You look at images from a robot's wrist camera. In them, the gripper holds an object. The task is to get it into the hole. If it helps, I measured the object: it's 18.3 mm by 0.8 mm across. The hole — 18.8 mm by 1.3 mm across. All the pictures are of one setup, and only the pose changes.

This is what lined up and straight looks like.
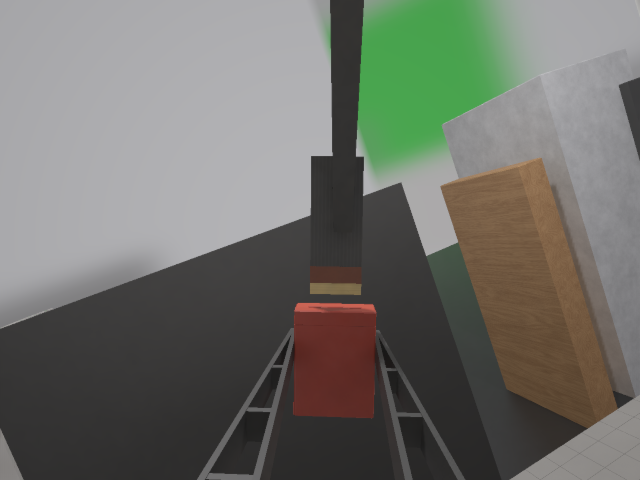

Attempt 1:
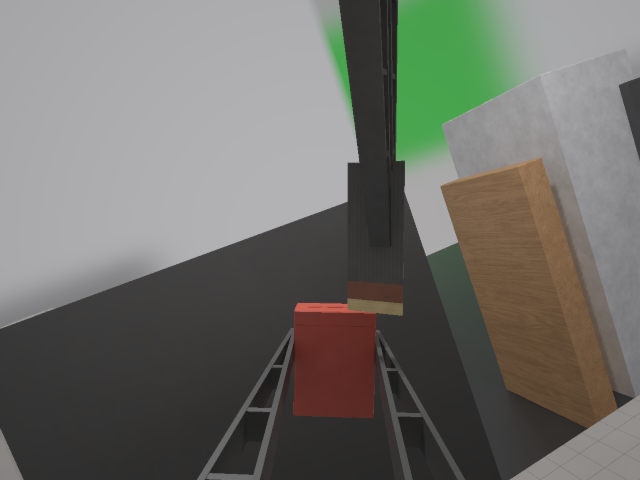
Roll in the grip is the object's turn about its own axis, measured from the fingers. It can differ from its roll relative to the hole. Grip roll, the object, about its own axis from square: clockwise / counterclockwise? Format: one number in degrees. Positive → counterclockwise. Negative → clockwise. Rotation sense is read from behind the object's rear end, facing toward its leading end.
0

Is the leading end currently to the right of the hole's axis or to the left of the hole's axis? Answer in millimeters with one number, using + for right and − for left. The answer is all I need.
+13
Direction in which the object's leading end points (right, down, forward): [0.01, 0.99, 0.12]
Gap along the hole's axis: 2 mm

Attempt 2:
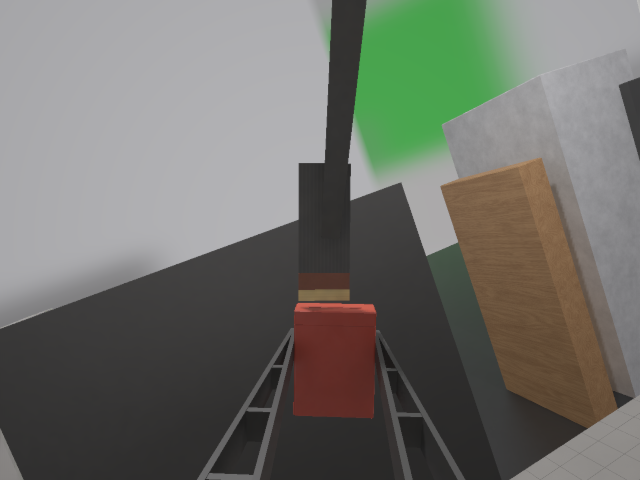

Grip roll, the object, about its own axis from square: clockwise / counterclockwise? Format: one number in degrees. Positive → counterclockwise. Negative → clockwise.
+6

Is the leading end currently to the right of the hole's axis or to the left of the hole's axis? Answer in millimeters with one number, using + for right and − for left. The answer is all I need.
-4
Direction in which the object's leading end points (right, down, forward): [0.00, 1.00, 0.09]
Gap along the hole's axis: 2 mm

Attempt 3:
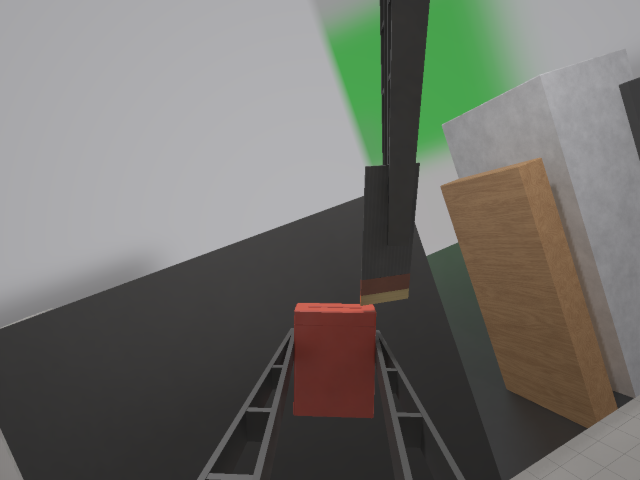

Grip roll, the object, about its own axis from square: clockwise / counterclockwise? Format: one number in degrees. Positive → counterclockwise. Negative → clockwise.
+19

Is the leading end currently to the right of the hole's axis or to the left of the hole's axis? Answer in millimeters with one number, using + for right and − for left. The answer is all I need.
+17
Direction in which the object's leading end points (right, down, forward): [0.01, 0.93, 0.38]
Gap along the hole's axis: 3 mm

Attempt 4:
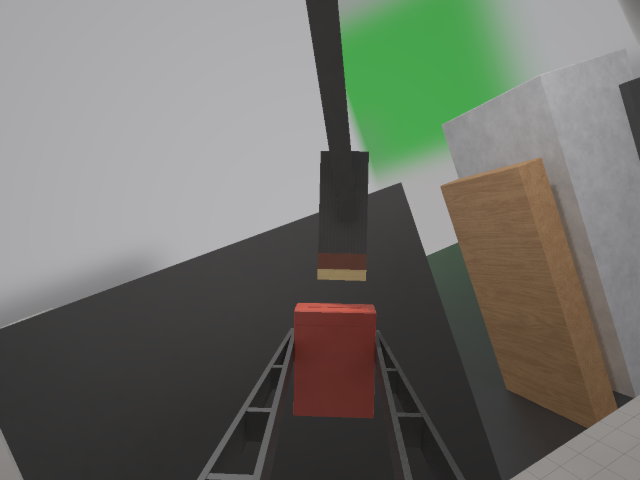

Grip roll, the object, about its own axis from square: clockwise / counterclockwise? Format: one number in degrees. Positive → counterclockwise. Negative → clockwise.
-2

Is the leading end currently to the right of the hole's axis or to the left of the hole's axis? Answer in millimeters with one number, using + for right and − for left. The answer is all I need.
+2
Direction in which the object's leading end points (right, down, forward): [-0.02, 1.00, -0.01]
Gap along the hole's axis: 8 mm

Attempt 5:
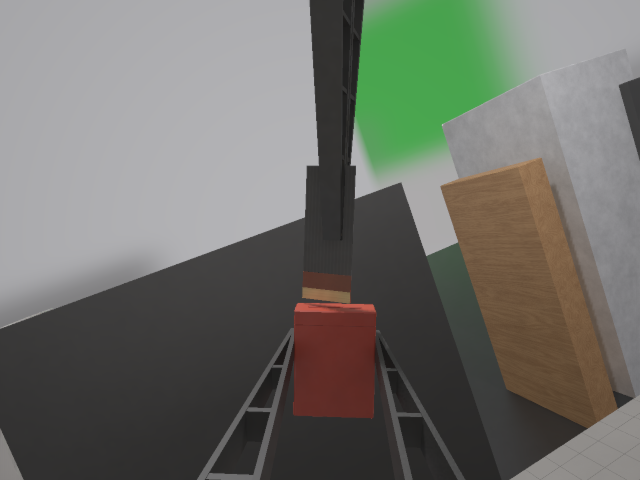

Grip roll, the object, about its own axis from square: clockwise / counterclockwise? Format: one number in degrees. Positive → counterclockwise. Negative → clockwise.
0

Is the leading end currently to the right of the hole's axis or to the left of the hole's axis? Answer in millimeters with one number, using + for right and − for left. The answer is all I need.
-3
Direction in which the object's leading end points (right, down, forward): [-0.04, 0.99, 0.09]
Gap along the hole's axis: 2 mm

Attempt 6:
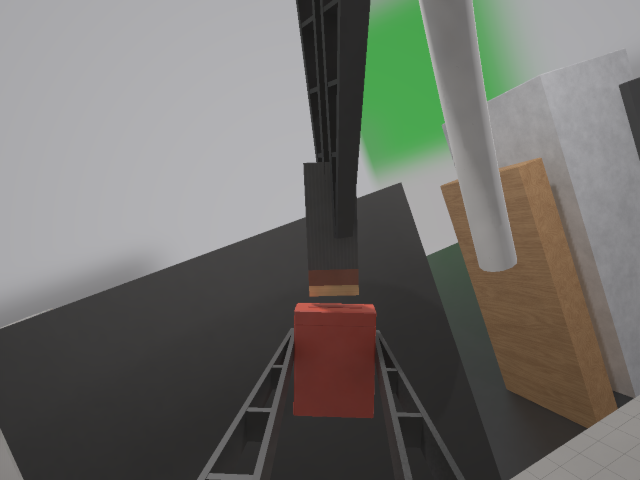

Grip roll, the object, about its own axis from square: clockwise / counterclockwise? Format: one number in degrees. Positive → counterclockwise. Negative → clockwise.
-30

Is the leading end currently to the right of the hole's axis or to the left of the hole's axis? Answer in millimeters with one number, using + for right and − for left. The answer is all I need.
0
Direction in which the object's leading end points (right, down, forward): [0.04, 0.98, 0.20]
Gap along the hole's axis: 3 mm

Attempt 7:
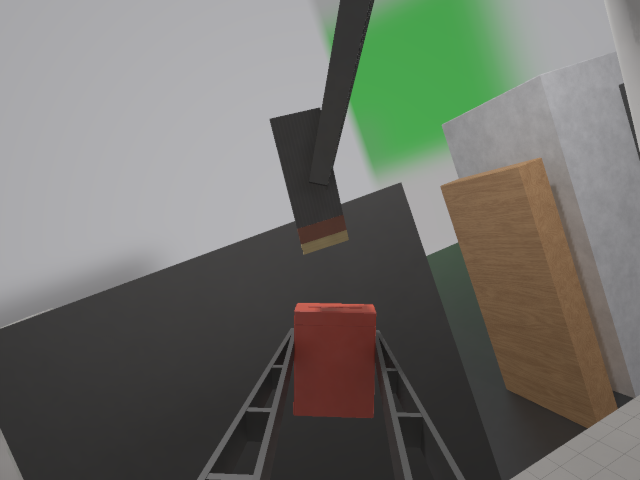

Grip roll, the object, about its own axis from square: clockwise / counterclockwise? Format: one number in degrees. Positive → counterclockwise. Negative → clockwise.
+17

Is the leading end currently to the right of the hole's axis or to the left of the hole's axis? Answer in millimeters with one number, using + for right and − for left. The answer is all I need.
-4
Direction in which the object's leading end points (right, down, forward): [0.22, 0.93, 0.28]
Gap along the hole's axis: 21 mm
